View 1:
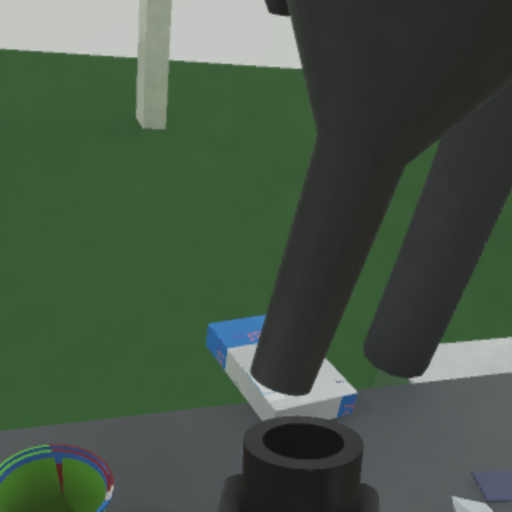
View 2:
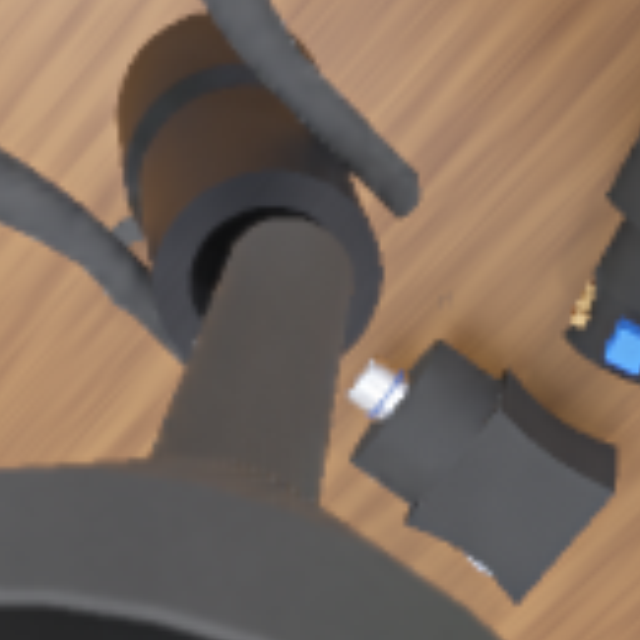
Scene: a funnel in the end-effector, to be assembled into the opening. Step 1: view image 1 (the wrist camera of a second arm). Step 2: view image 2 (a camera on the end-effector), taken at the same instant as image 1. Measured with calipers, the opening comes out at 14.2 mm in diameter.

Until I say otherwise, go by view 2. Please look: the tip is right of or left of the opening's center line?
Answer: Right

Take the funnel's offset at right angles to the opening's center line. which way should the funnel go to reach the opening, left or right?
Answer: left

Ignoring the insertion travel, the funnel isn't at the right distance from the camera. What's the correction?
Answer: Move it farther from the camera.

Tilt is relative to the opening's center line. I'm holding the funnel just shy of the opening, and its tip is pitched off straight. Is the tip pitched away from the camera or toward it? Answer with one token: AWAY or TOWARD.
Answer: TOWARD

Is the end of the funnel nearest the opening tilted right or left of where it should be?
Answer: right
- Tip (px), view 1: (280, 379)
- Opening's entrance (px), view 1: (303, 440)
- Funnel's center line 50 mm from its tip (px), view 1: (396, 52)
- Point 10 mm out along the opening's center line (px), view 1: (306, 387)
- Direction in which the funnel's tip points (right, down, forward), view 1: [-0.29, 0.85, 0.43]
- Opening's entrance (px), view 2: (267, 280)
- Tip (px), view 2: (290, 273)
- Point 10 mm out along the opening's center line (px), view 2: (279, 322)
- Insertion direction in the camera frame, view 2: [0.00, -0.40, 0.91]
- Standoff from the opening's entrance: 12.5 mm
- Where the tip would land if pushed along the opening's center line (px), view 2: (275, 224)
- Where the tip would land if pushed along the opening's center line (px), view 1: (278, 447)
